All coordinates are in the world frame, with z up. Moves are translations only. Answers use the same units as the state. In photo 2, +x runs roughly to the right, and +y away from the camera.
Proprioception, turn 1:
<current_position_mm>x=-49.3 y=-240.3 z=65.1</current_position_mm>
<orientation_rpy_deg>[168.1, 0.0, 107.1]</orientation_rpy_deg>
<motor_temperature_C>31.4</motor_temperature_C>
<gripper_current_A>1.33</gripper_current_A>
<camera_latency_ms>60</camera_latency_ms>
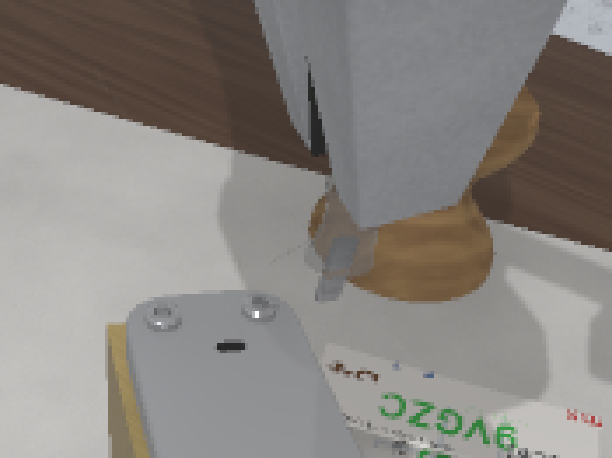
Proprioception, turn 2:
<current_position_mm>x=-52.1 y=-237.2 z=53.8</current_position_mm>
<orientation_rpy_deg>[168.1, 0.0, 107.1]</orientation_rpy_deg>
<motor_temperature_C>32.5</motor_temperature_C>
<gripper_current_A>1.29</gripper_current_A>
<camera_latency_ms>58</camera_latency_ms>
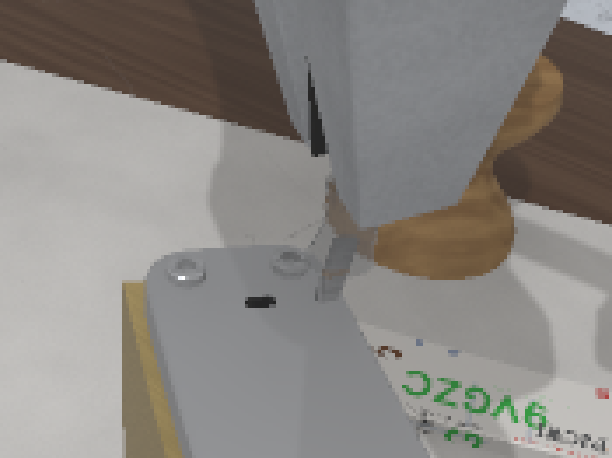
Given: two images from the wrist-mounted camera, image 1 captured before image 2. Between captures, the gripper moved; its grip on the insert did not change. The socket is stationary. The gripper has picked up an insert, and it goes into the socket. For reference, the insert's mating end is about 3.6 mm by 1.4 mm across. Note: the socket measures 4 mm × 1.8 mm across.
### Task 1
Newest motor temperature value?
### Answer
32.5 C
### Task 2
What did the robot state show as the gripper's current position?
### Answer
x=-52.1 y=-237.2 z=53.8
